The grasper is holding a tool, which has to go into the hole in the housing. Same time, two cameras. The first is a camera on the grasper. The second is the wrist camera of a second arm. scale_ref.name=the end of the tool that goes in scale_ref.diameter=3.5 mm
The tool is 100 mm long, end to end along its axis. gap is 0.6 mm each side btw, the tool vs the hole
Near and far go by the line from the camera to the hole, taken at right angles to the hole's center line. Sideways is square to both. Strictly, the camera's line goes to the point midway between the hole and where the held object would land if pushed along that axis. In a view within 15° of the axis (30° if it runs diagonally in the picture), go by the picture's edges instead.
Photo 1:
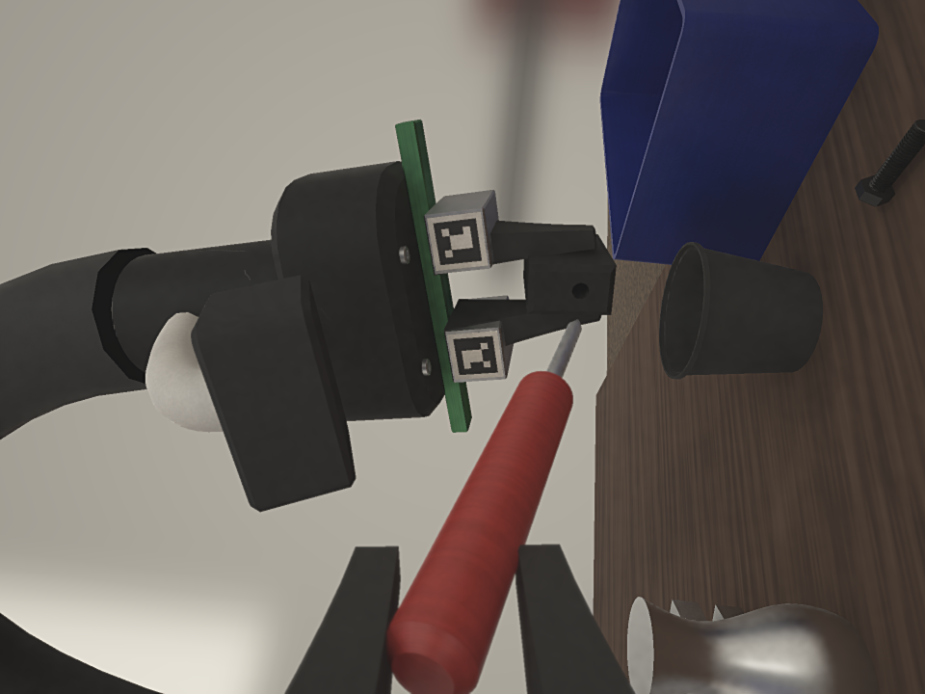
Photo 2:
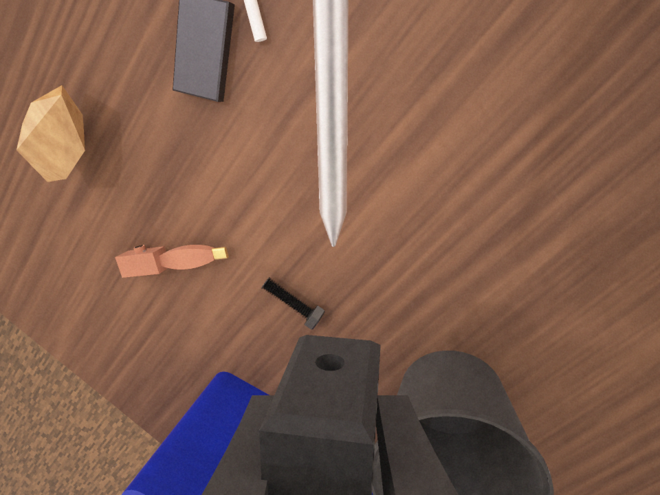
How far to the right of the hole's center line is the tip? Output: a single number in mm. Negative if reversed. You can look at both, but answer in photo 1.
-3
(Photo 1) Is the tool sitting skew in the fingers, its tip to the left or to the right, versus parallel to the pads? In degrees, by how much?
19.7° right
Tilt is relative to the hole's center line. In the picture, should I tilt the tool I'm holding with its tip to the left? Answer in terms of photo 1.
Yes
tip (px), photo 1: (577, 320)
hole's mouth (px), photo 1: (580, 291)
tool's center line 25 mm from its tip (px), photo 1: (559, 363)
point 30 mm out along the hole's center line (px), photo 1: (595, 333)
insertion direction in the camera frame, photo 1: [0.06, -0.41, 0.91]
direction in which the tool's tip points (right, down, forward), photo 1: [0.32, -0.40, 0.86]
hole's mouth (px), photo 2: (330, 362)
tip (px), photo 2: (333, 245)
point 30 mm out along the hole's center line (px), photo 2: (333, 170)
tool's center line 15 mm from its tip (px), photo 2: (332, 137)
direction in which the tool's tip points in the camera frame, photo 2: [0.01, 0.83, 0.55]
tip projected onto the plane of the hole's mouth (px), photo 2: (331, 373)
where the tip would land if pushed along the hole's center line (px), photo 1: (569, 293)
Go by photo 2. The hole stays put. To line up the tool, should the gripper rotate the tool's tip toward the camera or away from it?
Rotate the tip 15.4° toward the camera.
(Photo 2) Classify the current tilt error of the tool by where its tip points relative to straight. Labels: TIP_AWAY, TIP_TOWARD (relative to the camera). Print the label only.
TIP_AWAY
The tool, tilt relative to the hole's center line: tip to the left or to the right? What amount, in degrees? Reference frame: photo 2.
1.5° right
